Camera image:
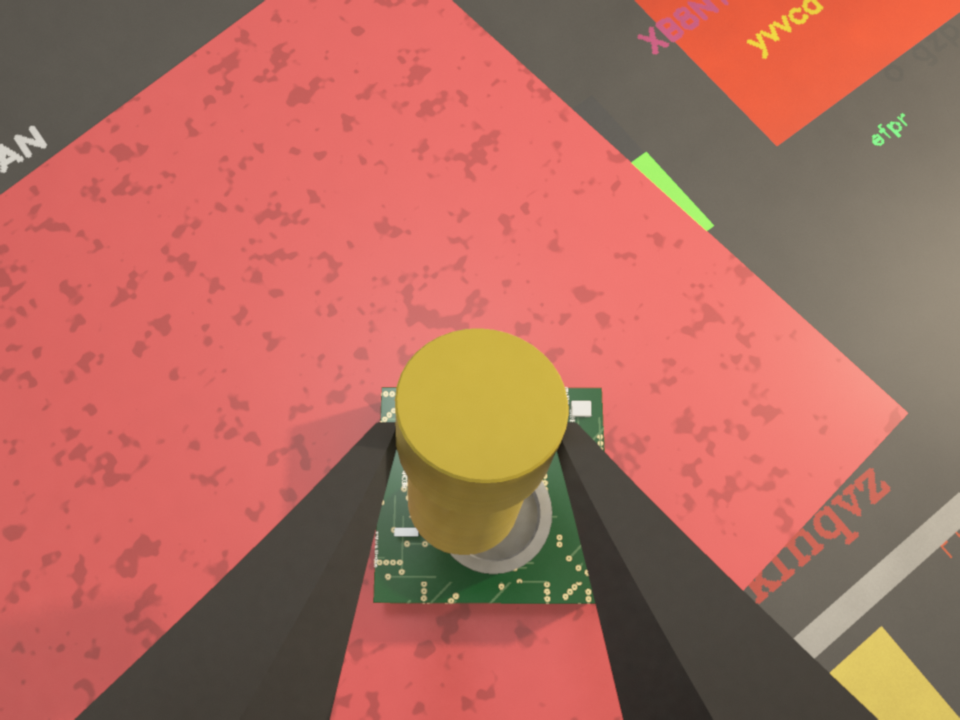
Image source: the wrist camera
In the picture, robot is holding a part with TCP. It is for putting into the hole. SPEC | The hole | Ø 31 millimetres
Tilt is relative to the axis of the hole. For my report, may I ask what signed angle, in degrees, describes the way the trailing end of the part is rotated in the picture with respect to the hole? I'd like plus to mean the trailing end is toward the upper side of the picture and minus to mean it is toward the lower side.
+17.4°
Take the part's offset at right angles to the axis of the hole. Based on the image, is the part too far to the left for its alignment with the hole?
Yes
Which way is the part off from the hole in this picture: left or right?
left
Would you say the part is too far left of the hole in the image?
Yes
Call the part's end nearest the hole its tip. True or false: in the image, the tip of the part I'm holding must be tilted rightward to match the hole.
True
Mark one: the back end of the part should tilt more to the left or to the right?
left
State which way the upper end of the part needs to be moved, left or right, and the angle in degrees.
Left, 5.1 degrees
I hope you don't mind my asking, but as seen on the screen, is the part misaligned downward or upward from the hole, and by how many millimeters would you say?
Upward, 2 mm
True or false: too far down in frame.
False
